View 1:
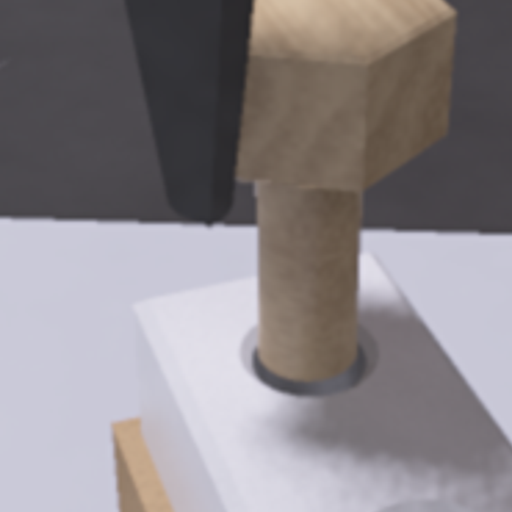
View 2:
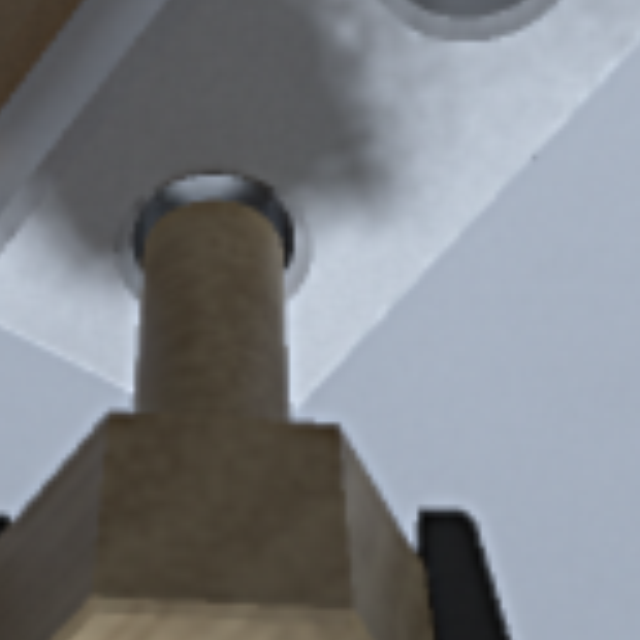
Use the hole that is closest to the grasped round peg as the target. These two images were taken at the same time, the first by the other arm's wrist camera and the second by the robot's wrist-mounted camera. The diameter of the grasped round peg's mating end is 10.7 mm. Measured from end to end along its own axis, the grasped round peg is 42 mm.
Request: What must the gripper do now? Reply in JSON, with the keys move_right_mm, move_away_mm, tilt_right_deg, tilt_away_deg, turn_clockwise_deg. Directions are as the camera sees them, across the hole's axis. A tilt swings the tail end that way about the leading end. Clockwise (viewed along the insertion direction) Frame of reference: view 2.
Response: {"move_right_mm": 0.0, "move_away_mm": -0.2, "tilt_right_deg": 0, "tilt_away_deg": 0, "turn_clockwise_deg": 0}

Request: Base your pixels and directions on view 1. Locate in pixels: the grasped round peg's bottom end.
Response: (307, 349)

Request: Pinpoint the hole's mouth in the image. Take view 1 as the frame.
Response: (309, 351)

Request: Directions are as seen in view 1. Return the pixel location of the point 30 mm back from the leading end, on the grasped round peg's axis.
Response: (311, 106)

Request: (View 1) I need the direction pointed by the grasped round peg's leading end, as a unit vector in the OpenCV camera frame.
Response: [0.00, 0.83, 0.56]

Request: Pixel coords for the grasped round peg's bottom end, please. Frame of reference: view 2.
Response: (213, 256)

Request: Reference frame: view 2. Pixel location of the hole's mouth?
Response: (213, 252)

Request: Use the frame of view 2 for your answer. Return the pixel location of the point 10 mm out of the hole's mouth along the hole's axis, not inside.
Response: (212, 343)

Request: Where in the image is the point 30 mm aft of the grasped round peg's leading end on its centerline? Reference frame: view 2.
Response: (208, 582)

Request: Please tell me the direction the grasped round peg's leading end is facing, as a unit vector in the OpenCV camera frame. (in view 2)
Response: [-0.02, -0.45, 0.89]

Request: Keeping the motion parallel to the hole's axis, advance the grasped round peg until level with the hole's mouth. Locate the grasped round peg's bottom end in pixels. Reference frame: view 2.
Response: (213, 254)

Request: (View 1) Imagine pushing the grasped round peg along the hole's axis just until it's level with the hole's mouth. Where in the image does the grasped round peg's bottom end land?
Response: (307, 350)

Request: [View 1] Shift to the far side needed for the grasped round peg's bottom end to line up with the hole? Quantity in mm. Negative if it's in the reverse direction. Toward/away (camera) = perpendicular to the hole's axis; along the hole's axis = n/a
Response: -0.1
